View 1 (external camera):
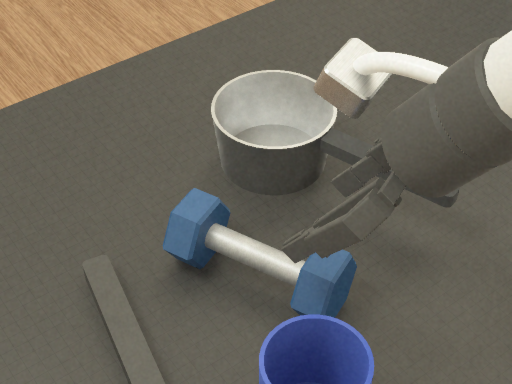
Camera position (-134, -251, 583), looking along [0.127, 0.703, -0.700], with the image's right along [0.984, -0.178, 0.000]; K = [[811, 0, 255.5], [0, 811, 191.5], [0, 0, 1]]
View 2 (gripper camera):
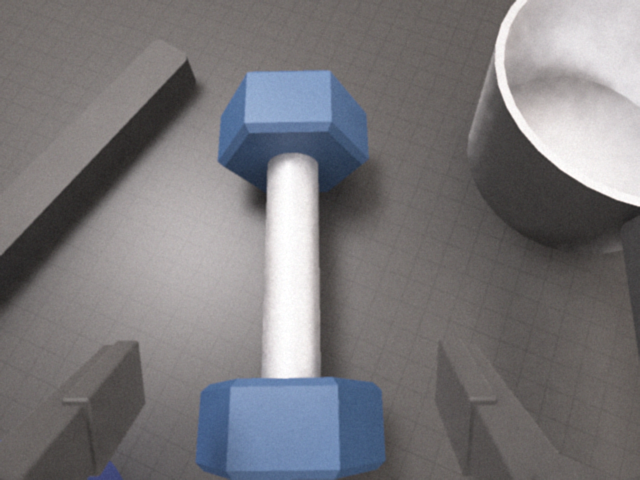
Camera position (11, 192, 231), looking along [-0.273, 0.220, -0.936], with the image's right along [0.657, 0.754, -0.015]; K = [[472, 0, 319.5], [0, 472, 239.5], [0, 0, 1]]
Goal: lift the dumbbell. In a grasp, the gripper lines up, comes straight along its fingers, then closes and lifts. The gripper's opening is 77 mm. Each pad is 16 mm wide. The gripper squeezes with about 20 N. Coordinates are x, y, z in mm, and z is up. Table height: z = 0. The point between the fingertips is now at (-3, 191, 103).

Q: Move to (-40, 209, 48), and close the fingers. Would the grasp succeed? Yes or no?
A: No

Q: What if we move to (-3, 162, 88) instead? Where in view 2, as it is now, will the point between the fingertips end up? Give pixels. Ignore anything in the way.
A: (212, 448)

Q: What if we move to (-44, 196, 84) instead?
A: (226, 270)
